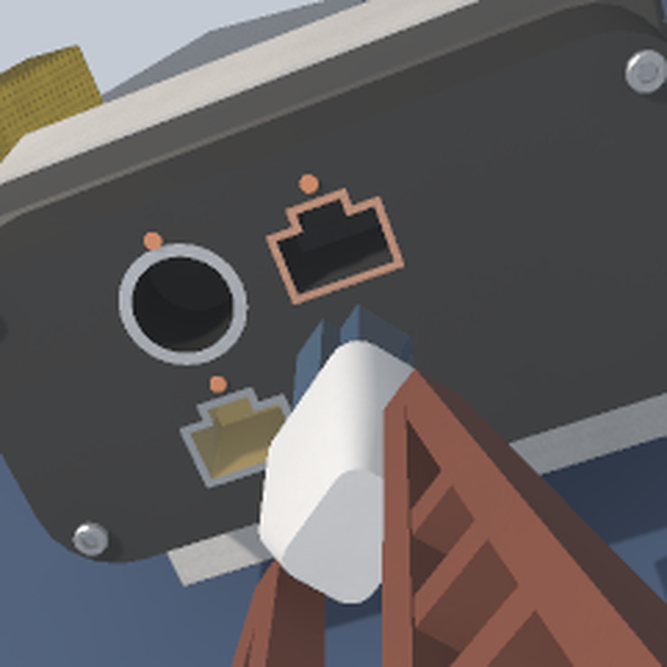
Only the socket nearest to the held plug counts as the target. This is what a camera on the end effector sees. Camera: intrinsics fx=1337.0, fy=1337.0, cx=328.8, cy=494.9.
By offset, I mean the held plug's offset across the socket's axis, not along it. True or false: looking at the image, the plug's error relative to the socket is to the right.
True
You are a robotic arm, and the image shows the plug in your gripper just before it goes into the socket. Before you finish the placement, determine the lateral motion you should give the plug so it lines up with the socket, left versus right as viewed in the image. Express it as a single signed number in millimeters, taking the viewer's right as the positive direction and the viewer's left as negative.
-2.3 mm
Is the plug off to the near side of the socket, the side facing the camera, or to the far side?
far
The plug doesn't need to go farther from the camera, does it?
No, it doesn't.
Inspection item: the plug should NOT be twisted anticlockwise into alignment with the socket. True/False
True
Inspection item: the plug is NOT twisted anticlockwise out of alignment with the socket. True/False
False
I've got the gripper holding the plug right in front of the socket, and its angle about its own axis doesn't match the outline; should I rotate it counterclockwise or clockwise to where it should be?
Rotate it 37° clockwise.
